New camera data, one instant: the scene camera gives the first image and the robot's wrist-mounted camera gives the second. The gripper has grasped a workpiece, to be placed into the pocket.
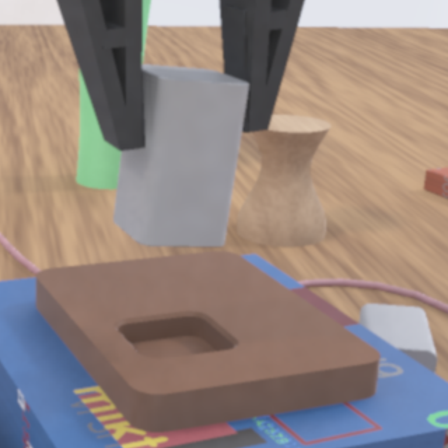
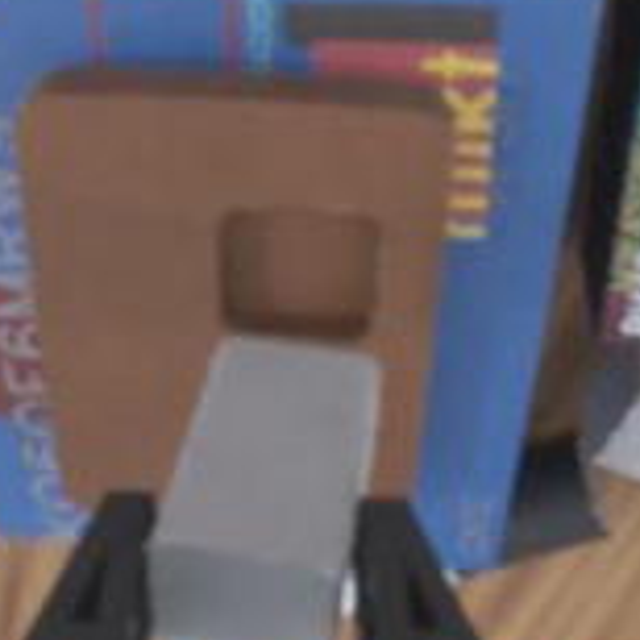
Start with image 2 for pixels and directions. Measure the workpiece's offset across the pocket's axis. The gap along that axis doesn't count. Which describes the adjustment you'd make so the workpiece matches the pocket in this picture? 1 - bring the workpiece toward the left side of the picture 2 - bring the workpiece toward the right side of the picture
1
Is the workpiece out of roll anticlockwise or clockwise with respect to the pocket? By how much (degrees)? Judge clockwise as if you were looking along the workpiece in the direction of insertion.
Clockwise, 1 deg
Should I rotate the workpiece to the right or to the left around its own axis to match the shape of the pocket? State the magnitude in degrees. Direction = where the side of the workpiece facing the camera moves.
Left, 1 deg
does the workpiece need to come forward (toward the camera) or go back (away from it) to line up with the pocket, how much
forward, 3 mm
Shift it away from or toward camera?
Toward
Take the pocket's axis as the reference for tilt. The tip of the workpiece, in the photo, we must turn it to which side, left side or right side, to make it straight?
left
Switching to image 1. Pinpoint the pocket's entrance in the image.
[175, 333]
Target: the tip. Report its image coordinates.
[167, 233]
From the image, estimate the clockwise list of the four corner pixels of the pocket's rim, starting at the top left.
[113, 321], [199, 310], [240, 346], [148, 358]
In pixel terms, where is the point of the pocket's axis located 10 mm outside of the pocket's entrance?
[177, 288]
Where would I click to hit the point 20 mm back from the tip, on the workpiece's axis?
[180, 136]
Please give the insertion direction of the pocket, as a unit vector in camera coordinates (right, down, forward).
[-0.02, 0.93, 0.36]
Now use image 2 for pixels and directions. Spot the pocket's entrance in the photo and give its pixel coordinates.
[300, 279]
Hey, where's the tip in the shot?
[296, 406]
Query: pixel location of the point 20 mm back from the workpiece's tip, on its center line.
[264, 528]
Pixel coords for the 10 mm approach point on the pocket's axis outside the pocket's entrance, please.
[295, 326]
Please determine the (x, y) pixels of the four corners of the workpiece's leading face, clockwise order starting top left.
[218, 332], [382, 355], [369, 475], [219, 452]
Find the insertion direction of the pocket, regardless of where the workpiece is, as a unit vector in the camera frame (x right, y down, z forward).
[0.07, -0.73, 0.68]
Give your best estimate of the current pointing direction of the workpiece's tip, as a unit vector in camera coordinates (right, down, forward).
[0.17, -0.72, 0.67]
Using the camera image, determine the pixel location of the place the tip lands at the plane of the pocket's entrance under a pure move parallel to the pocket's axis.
[308, 301]
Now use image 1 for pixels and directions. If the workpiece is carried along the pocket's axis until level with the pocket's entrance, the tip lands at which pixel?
[164, 328]
